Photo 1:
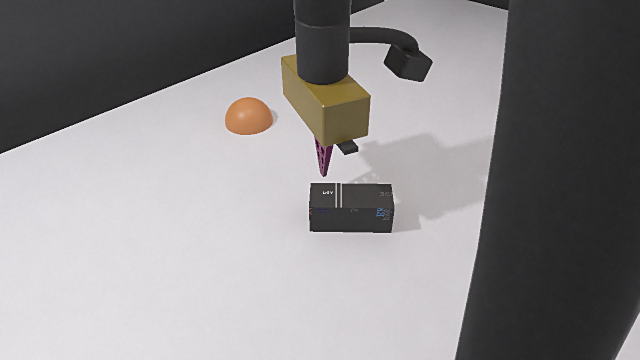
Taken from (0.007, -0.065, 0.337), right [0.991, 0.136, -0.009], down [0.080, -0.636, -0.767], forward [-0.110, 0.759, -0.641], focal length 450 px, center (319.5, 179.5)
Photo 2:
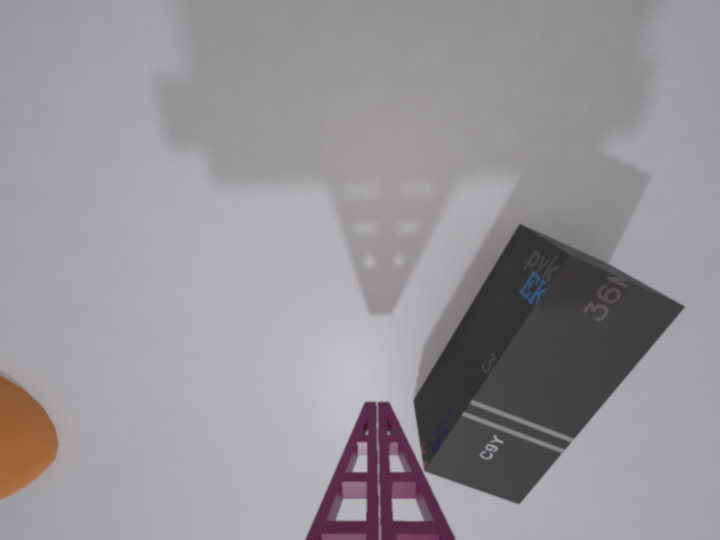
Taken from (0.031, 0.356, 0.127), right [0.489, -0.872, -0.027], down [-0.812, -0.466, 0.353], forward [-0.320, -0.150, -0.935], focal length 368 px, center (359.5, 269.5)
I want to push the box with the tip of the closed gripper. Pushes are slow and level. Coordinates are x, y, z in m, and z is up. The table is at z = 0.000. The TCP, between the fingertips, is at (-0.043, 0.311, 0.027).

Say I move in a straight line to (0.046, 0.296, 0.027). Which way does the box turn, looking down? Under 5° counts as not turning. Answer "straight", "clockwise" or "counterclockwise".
straight

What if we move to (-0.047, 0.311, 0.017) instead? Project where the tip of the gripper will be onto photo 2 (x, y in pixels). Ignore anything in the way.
(370, 394)
